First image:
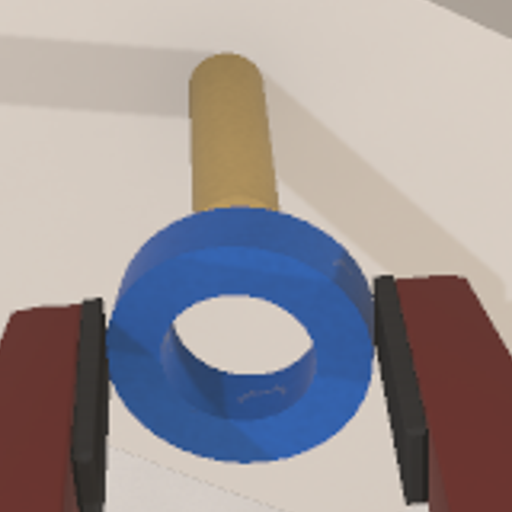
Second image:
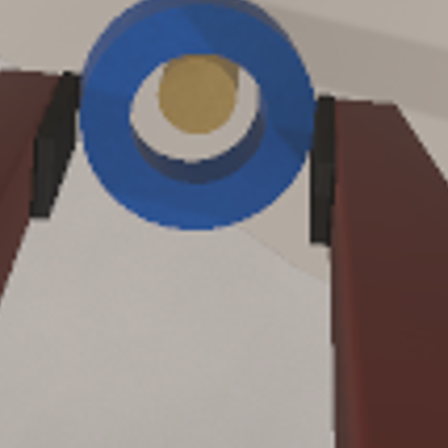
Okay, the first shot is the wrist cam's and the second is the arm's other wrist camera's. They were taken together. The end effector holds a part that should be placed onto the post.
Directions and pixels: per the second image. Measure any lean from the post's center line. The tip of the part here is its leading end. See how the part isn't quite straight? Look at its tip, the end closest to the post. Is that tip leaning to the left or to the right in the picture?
Left
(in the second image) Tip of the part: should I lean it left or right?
Right.
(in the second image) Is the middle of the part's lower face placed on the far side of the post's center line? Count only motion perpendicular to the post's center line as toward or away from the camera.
no
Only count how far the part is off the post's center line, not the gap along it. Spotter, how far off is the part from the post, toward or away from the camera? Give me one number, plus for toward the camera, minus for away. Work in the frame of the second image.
+2.2 mm
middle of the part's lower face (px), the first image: [246, 315]
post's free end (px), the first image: [238, 234]
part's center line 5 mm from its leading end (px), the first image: [239, 353]
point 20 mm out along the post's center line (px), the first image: [249, 385]
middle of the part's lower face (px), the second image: [192, 97]
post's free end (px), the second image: [197, 96]
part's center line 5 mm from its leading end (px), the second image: [197, 116]
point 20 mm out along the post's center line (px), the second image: [183, 167]
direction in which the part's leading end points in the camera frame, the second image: [-0.07, -0.24, 0.97]
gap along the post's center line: 8.0 mm
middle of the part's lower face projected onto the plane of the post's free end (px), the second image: [197, 72]
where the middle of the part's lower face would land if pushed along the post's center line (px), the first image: [241, 258]
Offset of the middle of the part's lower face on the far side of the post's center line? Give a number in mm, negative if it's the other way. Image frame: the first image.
2.2
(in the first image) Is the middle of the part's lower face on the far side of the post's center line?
yes
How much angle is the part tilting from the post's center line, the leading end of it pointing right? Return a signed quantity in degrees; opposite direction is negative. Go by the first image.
8
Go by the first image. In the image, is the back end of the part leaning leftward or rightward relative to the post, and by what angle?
Leftward, 8°
